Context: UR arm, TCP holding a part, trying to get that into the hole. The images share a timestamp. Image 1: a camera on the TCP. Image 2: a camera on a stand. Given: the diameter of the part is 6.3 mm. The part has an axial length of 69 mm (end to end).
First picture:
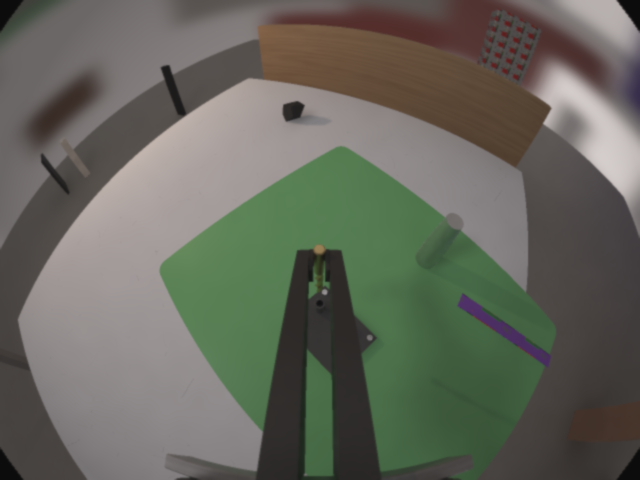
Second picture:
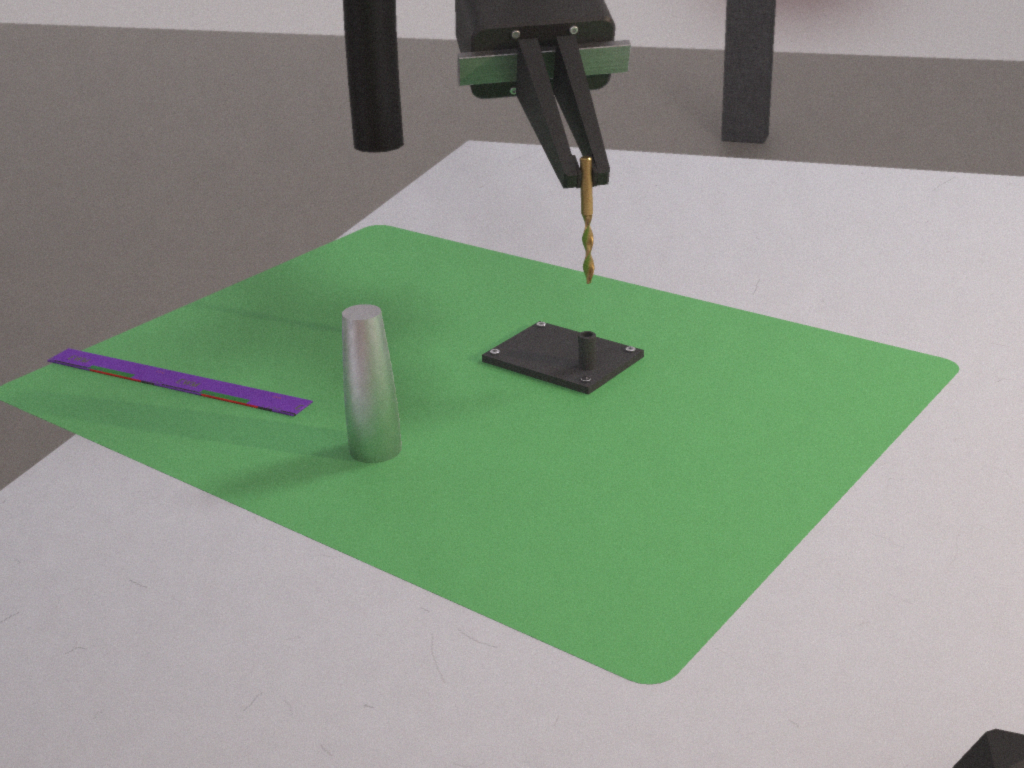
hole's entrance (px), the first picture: (319, 303)
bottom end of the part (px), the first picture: (318, 289)
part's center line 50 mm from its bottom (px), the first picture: (319, 263)
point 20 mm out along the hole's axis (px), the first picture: (319, 297)
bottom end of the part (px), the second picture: (588, 281)
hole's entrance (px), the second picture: (587, 334)
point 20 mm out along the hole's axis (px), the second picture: (586, 301)
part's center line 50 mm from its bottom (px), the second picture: (586, 193)
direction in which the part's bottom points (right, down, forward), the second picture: [0.05, 0.90, 0.43]
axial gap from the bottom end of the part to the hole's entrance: 3.26 cm
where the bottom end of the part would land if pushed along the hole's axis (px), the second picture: (589, 336)
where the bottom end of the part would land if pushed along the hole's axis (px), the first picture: (318, 300)
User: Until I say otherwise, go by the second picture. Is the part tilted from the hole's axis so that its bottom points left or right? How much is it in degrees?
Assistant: right, 1°
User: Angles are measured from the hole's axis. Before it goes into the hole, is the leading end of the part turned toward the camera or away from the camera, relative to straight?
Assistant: toward
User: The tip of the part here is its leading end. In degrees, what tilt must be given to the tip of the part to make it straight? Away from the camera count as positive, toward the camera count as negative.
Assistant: +2°
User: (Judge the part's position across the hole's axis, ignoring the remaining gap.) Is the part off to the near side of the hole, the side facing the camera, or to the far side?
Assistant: near
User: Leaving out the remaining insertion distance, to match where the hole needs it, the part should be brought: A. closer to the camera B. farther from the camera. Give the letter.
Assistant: B
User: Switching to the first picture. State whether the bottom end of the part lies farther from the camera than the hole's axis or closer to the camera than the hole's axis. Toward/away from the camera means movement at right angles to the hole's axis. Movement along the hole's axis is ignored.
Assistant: farther
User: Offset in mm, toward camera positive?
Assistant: -2.7 mm
